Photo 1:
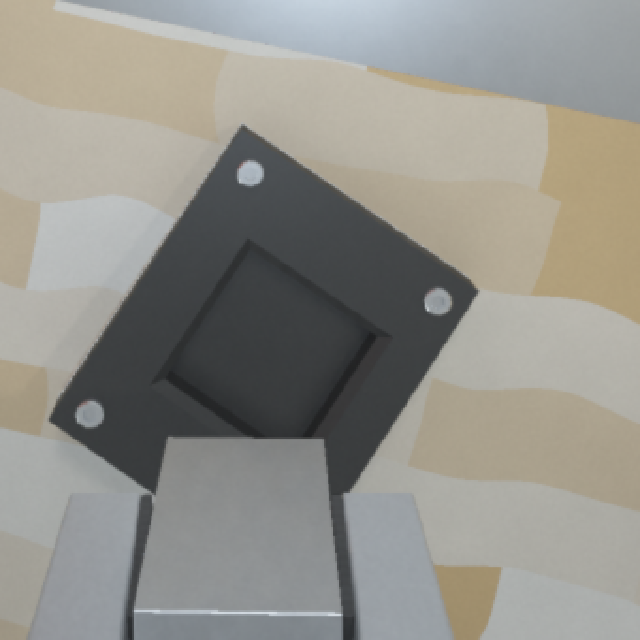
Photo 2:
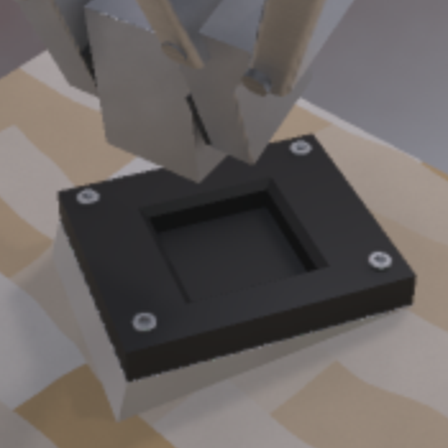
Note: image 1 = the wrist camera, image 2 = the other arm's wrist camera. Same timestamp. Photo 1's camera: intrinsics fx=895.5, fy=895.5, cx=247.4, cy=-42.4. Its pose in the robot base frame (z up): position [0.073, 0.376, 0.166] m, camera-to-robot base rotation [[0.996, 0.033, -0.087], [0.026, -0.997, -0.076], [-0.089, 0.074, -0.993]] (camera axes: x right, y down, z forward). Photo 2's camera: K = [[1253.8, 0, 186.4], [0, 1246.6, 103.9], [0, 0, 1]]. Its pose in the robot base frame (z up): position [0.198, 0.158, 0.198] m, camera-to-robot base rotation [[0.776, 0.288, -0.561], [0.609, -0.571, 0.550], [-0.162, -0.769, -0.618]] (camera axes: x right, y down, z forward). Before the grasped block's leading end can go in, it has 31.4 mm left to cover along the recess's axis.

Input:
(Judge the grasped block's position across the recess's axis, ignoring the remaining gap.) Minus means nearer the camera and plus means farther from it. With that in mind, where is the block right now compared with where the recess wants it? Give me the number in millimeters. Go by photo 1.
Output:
+9 mm

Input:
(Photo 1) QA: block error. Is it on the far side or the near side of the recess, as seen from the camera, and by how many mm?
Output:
Far side, 9 mm

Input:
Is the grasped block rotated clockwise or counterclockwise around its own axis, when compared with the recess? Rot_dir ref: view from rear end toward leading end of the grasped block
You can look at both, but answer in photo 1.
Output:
counterclockwise

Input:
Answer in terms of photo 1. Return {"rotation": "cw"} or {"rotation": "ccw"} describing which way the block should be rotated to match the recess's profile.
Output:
{"rotation": "cw"}

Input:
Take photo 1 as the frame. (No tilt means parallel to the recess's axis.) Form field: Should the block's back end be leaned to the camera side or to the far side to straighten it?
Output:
The back end should be leaned 5° to the camera side.

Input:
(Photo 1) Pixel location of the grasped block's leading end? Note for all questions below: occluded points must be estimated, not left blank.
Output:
[245, 513]

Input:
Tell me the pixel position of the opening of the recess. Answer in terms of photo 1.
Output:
[271, 361]

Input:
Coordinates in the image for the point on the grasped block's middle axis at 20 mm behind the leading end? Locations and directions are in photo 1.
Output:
[241, 623]

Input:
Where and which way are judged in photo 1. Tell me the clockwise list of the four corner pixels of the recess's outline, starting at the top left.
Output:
[250, 251], [379, 340], [292, 473], [163, 383]

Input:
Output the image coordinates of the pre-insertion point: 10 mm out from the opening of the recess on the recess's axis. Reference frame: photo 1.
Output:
[272, 385]

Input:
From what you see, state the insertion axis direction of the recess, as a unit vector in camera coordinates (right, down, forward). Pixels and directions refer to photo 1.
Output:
[0.00, 0.06, 1.00]

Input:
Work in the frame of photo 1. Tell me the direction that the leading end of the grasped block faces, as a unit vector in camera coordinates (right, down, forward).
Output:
[0.02, -0.04, 1.00]

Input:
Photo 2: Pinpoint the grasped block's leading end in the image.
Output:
[186, 130]

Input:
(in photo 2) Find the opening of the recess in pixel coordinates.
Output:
[231, 236]

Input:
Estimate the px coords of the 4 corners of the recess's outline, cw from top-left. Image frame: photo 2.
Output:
[148, 211], [266, 183], [318, 263], [191, 295]

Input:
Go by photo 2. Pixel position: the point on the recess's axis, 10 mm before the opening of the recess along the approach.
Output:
[231, 200]

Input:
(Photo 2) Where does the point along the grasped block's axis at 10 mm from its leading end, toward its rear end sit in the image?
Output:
[181, 90]

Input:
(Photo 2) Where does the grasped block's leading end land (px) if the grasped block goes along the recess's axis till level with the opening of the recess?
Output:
[188, 251]

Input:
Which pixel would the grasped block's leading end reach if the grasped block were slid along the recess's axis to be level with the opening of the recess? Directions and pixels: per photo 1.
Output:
[245, 413]

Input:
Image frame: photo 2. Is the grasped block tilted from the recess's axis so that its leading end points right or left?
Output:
right

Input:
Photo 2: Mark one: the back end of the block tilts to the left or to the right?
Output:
left
